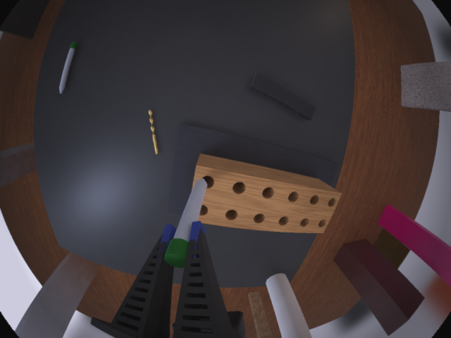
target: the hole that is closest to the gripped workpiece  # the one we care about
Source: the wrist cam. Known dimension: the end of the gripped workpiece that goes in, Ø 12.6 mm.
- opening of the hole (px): (207, 182)
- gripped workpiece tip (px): (202, 179)
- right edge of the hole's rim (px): (214, 182)
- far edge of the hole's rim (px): (206, 188)
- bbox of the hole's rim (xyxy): [200, 175, 214, 188]
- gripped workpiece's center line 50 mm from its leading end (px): (193, 207)
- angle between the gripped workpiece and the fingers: 11.5°
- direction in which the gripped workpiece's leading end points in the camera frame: [0.04, -0.41, 0.91]
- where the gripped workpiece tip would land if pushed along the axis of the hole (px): (202, 179)
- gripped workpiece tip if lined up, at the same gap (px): (207, 182)
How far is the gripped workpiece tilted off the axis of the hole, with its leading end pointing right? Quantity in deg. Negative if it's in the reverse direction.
+5.8
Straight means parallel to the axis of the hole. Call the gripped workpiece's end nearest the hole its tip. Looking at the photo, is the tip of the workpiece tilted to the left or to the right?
To the right.
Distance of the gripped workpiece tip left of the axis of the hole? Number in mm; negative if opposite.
+5.2
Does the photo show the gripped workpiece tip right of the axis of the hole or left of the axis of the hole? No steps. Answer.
left
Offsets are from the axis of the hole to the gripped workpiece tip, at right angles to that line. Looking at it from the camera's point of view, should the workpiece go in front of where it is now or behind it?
behind
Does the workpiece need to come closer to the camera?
No.
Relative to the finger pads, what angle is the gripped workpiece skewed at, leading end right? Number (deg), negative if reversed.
0.0
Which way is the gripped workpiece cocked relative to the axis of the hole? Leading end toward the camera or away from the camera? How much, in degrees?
toward, 8.7°
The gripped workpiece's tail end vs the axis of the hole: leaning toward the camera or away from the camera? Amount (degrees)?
away, 8.7°
